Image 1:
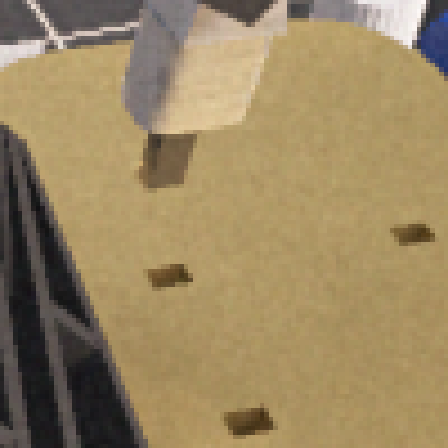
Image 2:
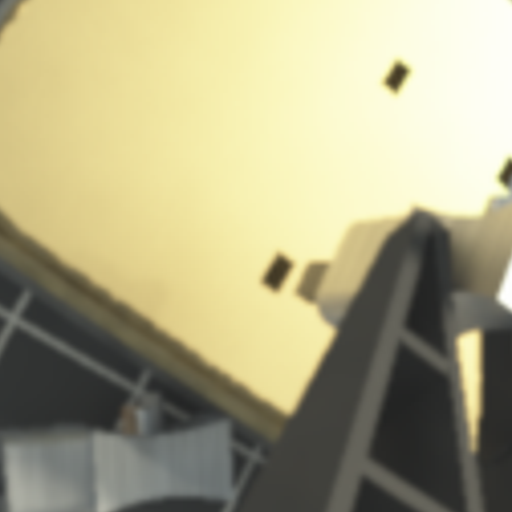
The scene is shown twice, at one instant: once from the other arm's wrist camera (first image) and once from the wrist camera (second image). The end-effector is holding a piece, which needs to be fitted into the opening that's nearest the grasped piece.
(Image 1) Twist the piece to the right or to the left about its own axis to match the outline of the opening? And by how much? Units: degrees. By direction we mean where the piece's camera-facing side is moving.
Can't tell exactly from this view: somewhere between 17.0° left and 11.0° right. A closer look or another angle would help.
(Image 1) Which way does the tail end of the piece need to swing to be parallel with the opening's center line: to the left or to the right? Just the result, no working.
Left
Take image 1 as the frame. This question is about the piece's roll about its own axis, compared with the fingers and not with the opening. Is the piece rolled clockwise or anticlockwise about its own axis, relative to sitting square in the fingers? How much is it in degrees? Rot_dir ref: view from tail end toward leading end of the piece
Can't tell exactly from this view: probably between 1.0° anticlockwise and 29.0° anticlockwise. A closer look or another angle would help.
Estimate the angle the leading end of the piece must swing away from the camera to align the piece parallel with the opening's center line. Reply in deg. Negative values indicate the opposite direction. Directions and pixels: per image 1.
-0.9
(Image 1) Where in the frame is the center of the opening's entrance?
[168, 276]
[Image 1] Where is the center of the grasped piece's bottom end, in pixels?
[159, 180]
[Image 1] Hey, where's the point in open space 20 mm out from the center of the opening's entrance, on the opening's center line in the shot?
[189, 172]
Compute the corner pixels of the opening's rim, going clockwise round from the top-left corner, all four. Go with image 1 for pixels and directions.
[143, 270], [183, 263], [194, 282], [153, 289]
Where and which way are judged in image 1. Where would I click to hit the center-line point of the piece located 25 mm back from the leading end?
[203, 36]
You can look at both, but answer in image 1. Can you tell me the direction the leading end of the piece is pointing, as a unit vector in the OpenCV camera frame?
[-0.12, 0.73, 0.67]
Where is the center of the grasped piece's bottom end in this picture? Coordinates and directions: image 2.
[307, 283]
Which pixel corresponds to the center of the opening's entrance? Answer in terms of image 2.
[277, 272]
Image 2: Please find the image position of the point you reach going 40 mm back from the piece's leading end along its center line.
[479, 272]
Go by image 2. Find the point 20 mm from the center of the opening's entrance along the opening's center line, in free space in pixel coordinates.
[335, 270]
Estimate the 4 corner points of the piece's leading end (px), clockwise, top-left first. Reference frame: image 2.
[306, 261], [323, 271], [308, 305], [291, 294]
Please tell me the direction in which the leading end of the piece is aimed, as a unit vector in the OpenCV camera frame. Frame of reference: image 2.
[-0.61, 0.01, 0.79]
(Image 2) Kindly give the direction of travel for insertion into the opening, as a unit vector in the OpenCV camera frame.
[-0.54, -0.01, 0.84]
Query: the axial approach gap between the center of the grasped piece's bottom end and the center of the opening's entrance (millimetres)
17.7 mm
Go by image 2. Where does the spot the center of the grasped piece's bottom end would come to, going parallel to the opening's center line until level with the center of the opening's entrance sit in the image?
[258, 283]
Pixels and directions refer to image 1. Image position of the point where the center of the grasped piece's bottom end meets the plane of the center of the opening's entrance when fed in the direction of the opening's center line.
[142, 271]
